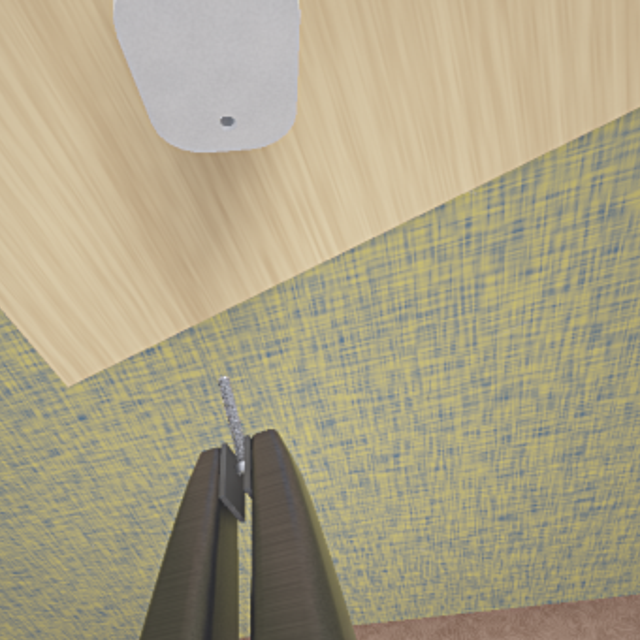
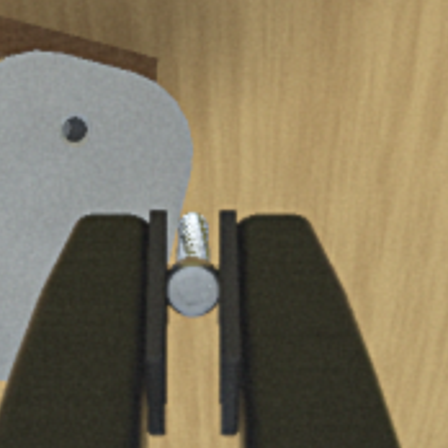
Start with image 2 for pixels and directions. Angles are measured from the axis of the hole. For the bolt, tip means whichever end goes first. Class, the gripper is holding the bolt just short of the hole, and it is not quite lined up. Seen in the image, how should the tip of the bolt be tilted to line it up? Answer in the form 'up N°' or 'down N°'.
down 7°
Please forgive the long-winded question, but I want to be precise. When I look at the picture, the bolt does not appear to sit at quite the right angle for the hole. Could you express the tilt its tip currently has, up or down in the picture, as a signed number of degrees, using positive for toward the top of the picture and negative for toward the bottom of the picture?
+7°
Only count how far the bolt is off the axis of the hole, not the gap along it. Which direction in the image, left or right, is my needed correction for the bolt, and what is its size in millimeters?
Right, 1 mm
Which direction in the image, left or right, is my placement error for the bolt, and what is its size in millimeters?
Left, 1 mm
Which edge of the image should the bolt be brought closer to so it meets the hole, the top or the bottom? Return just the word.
top
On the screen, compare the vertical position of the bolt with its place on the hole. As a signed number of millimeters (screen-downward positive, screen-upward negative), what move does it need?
-8 mm
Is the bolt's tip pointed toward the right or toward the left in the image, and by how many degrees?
Toward the right, 16°
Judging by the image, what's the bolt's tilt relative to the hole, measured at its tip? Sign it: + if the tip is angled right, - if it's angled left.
16°
